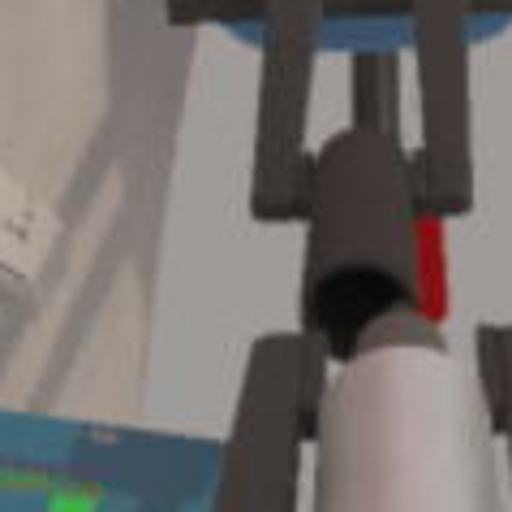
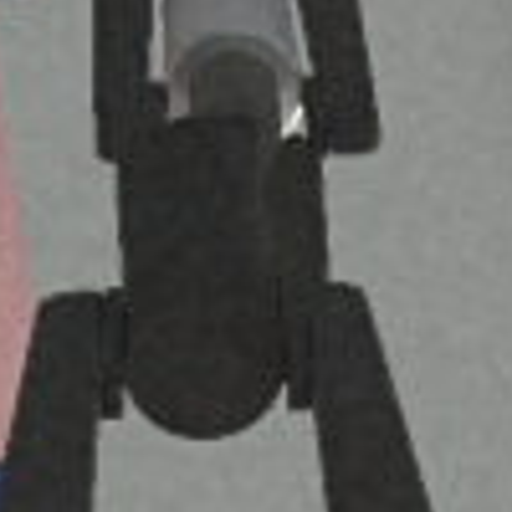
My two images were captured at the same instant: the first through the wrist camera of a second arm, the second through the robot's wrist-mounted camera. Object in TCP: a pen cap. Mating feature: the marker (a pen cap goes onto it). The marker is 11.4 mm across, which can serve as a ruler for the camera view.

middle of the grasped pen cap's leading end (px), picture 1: (359, 313)
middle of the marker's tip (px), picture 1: (400, 315)
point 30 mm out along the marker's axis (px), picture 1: (397, 209)
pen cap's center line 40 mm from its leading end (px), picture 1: (361, 186)
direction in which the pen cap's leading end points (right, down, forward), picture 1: [0.01, 0.47, -0.88]
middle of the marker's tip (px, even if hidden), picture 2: (240, 168)
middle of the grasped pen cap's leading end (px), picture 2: (197, 172)
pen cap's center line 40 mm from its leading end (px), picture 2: (203, 343)
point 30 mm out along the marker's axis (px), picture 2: (252, 295)
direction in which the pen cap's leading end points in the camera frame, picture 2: [-0.03, -0.47, 0.88]
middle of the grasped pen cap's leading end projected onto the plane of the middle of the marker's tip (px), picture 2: (197, 171)
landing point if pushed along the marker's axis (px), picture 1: (359, 314)
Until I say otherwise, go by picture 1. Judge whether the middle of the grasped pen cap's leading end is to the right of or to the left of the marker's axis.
left
